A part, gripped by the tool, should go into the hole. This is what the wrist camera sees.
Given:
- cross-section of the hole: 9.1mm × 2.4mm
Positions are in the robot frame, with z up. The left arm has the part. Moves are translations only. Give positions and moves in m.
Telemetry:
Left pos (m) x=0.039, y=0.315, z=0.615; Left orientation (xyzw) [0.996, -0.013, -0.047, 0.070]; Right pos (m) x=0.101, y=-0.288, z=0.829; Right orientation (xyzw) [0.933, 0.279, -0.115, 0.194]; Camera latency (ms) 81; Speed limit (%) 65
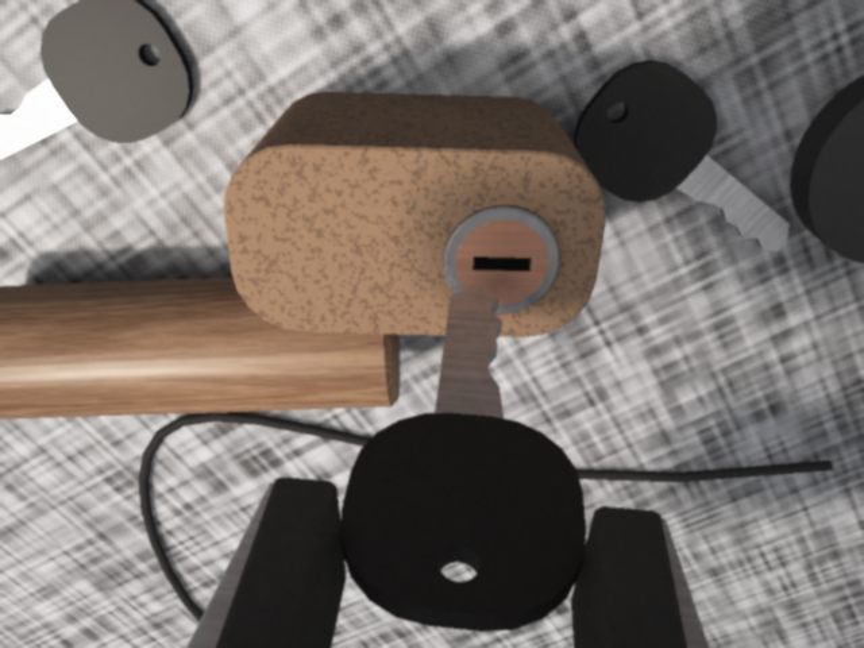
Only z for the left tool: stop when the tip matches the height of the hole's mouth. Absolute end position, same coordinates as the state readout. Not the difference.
x=0.039, y=0.315, z=0.611
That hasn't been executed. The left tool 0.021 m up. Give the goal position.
x=0.039, y=0.315, z=0.636
